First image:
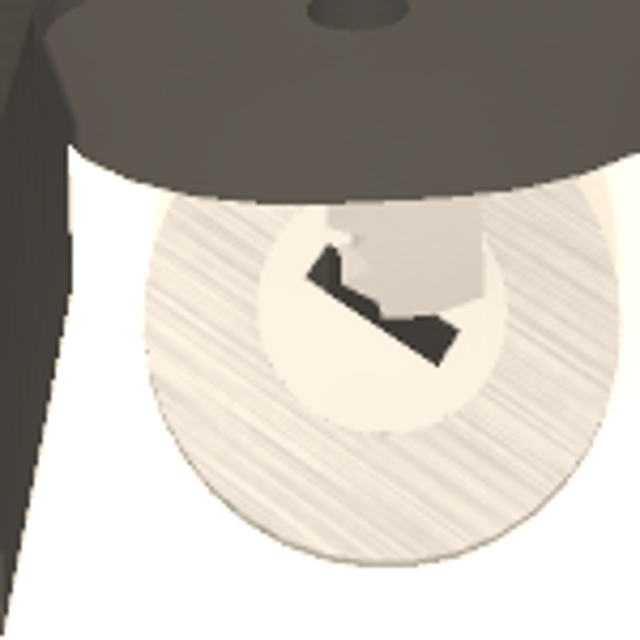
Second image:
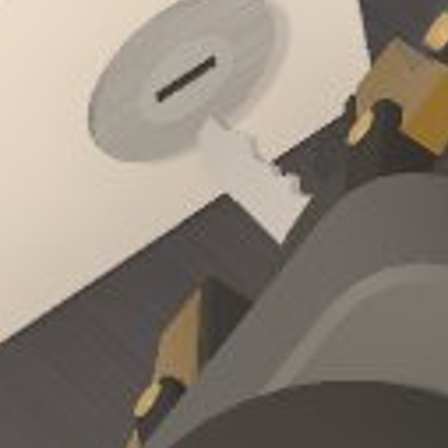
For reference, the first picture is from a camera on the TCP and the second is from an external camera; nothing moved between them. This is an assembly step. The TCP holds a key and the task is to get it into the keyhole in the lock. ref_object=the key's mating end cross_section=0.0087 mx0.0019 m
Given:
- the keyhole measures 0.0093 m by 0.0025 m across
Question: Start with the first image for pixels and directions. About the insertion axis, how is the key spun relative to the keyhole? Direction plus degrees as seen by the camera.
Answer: CCW 35°
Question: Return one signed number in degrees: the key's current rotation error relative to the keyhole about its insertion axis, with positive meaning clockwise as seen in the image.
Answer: -35
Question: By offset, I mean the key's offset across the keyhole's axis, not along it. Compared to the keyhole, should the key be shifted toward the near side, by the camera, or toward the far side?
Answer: Toward the far side, 2.5 mm.
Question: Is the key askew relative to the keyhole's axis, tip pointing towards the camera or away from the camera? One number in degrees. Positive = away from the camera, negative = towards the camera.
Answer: 2
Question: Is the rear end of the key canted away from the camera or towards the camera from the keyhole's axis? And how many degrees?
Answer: Towards, 2 deg
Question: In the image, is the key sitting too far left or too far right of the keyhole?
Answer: Right
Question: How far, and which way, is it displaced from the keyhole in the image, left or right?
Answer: 1.3 mm right
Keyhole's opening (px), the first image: (381, 304)
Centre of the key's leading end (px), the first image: (405, 299)
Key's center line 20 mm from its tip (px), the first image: (386, 171)
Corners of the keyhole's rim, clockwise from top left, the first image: (327, 242), (460, 330), (437, 367), (304, 278)
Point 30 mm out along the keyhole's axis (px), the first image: (396, 94)
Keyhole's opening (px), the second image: (186, 79)
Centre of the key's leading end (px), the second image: (208, 125)
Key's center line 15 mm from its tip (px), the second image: (280, 194)
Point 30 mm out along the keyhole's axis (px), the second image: (322, 230)
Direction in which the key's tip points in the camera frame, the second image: [-0.67, -0.56, 0.48]
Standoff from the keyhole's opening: 8.8 mm
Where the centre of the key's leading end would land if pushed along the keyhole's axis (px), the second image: (169, 82)
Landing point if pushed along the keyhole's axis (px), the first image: (400, 350)
